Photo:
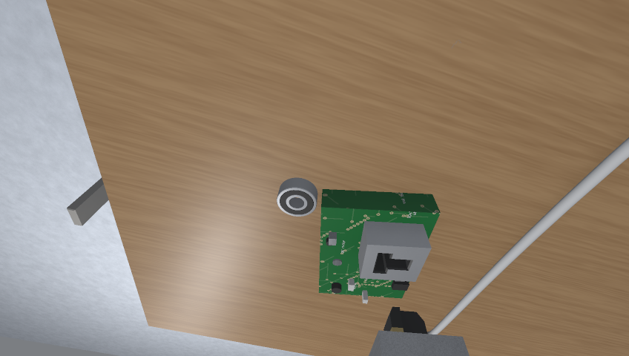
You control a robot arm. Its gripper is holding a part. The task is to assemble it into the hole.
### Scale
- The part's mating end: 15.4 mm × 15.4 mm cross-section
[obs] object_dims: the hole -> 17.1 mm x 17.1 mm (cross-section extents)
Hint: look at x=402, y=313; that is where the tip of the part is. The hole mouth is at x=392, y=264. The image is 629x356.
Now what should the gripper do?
It's lined up and straight, so guide it straight in.
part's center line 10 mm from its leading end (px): x=407, y=338
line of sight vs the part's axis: 67 deg
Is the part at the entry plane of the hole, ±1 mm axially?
no
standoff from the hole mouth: 0.025 m
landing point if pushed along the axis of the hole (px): x=392, y=264
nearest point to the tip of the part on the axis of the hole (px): x=402, y=313
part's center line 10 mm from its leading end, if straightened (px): x=407, y=338
